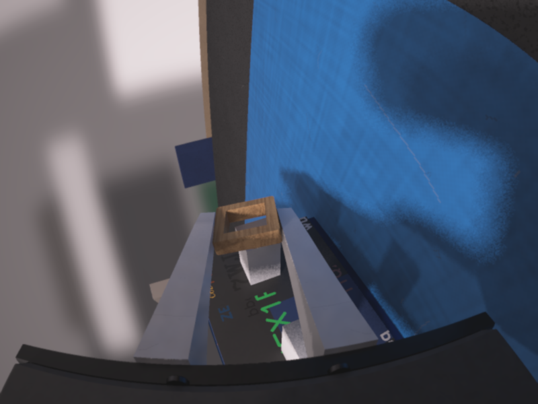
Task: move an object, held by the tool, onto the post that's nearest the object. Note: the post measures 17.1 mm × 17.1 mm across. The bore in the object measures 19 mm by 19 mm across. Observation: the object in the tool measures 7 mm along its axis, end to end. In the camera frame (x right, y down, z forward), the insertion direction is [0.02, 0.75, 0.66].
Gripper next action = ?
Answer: Tilt the object's tail end 9° right and 12° closer to the camera, pivoting on its leading end. Roll it 17° counterclockwise, as seen from its tail end. Shift the object 4 mm right and 2 mm farther from the camera. Then push it straight on.
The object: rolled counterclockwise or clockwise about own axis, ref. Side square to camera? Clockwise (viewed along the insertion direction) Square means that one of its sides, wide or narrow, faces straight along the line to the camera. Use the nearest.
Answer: Clockwise
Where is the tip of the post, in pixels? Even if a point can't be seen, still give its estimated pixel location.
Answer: [257, 233]
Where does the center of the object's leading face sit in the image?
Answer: [248, 230]
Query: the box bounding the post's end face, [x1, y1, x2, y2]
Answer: [235, 217, 280, 251]
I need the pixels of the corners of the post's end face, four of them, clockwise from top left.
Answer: [235, 226], [266, 217], [280, 240], [246, 251]
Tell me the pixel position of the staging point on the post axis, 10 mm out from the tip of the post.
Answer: [256, 218]
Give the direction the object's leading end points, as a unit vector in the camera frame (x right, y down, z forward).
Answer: [0.19, 0.85, 0.49]
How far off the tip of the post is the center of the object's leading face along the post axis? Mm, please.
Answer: 5 mm
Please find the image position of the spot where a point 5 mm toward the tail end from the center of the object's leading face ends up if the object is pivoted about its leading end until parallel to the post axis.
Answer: [247, 222]
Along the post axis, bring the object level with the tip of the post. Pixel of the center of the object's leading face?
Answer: [249, 237]
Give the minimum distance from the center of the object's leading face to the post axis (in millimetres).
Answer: 4
